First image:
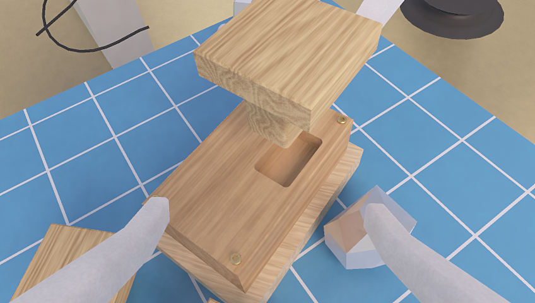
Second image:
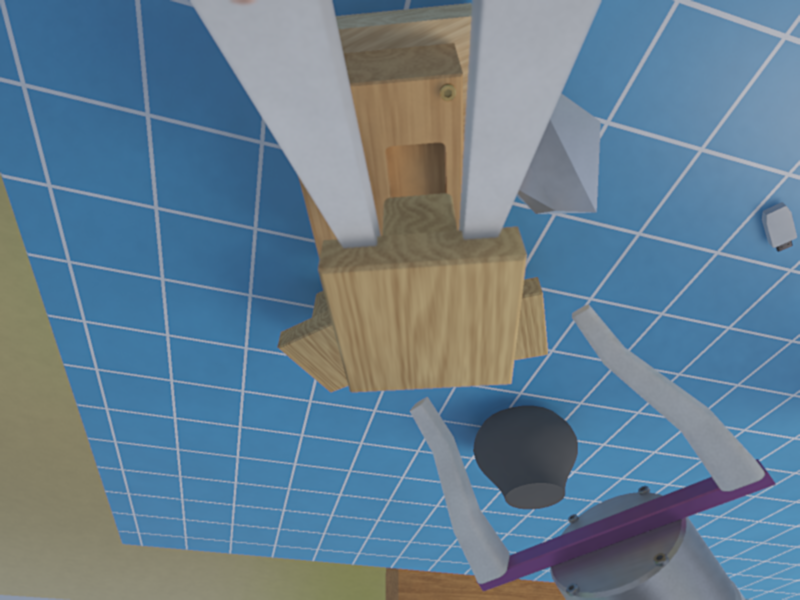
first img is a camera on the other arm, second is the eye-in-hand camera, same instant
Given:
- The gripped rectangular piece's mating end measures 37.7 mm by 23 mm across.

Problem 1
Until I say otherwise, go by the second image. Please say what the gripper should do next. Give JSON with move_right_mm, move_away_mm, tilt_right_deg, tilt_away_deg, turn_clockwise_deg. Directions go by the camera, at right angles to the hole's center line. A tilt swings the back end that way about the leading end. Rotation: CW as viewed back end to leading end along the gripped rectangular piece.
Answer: {"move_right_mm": 0.2, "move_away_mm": -0.1, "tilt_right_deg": 0, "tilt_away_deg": 0, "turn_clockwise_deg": 0}
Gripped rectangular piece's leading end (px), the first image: (288, 112)
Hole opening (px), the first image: (288, 154)
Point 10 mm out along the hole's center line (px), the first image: (288, 144)
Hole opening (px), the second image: (418, 188)
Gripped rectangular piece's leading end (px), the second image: (420, 241)
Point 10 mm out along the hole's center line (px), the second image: (418, 201)
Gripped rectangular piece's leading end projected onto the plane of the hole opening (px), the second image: (417, 188)
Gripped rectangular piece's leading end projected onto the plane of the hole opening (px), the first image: (288, 154)
